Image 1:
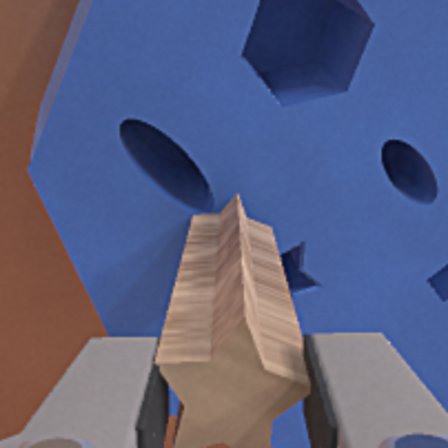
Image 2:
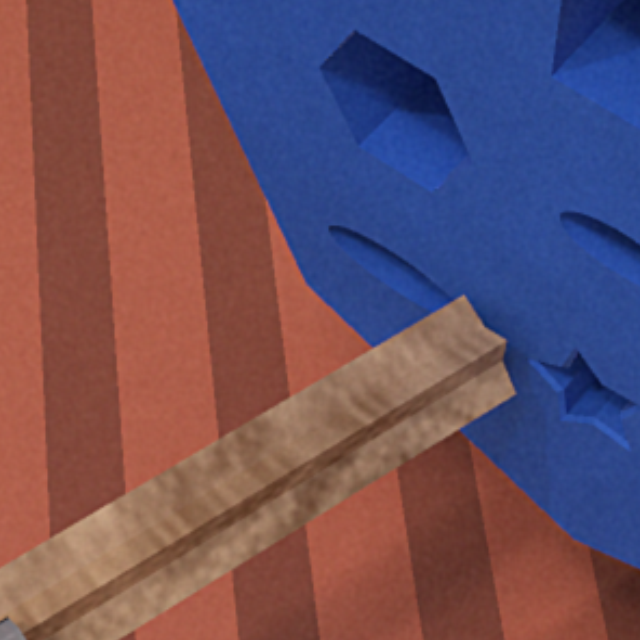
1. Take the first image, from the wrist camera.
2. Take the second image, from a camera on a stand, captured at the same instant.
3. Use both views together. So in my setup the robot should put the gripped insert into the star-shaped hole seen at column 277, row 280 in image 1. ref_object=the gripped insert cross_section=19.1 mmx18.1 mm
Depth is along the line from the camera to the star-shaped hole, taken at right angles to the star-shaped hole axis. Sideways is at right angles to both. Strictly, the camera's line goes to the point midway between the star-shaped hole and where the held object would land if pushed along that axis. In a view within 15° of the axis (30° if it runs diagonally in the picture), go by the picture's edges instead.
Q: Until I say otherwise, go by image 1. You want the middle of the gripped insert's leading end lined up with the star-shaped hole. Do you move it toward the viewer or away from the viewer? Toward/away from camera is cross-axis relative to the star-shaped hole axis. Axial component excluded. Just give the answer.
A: Away

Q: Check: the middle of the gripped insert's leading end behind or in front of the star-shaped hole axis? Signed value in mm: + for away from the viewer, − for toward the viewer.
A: -18.7

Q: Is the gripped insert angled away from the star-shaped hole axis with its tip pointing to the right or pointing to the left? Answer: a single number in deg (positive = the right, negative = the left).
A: +3

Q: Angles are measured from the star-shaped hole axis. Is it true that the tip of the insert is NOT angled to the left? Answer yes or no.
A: yes

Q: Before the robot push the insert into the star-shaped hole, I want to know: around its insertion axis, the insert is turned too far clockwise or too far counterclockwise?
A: Too far counterclockwise

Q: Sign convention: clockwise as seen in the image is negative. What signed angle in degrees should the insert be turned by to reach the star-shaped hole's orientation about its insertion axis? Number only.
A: -21

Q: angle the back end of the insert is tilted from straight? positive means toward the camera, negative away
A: +16°

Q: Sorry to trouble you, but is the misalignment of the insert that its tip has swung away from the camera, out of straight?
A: Yes
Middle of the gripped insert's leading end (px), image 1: (230, 233)
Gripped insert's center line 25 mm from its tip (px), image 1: (230, 256)
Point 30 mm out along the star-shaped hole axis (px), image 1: (304, 342)
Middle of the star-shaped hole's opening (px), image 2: (586, 397)
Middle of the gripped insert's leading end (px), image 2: (482, 346)
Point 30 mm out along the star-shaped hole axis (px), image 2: (480, 523)
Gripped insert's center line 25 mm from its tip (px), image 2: (364, 417)
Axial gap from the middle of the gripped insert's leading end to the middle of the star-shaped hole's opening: 2.8 mm
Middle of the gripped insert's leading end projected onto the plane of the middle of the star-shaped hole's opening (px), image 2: (492, 335)
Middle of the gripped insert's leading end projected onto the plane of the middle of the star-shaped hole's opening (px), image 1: (228, 229)

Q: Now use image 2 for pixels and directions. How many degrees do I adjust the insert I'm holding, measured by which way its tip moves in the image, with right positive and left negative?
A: -16°

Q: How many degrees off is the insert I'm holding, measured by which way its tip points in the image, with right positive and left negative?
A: 16°

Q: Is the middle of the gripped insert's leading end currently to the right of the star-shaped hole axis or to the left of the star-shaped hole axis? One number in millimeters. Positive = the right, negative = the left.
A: -19.1

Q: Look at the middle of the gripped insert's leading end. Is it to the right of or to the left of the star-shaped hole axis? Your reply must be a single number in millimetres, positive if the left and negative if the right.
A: +19.1
